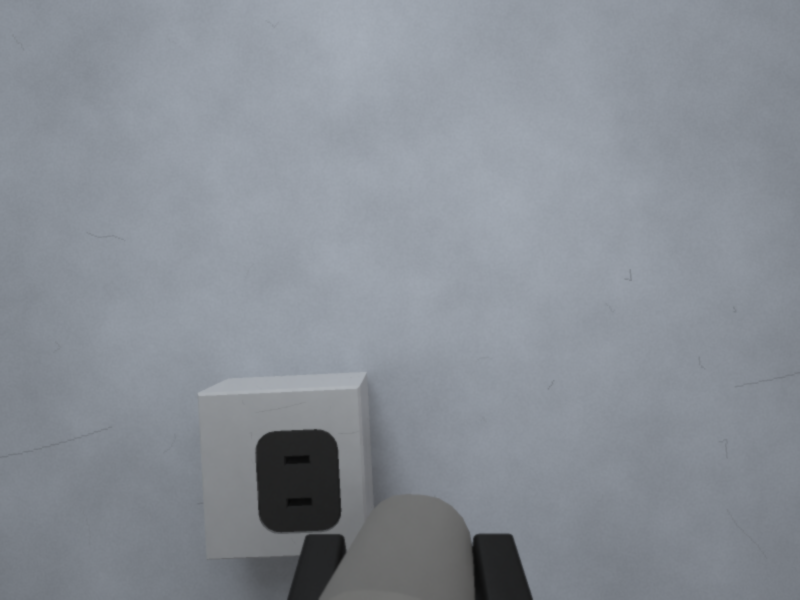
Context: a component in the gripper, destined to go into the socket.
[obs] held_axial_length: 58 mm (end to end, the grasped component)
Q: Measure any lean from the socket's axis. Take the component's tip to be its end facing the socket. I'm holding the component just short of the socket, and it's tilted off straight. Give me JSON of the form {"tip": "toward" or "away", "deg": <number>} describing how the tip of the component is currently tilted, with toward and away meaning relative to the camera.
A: {"tip": "away", "deg": 6}
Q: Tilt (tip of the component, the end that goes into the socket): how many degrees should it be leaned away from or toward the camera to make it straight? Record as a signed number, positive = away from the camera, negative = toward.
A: -6°
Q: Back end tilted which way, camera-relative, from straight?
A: Toward the camera.
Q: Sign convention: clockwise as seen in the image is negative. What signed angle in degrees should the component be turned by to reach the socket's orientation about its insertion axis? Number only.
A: 2
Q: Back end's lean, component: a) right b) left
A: b
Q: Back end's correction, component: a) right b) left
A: a
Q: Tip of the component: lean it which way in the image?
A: Left
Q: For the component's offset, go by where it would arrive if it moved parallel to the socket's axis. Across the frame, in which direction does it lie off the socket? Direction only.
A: right
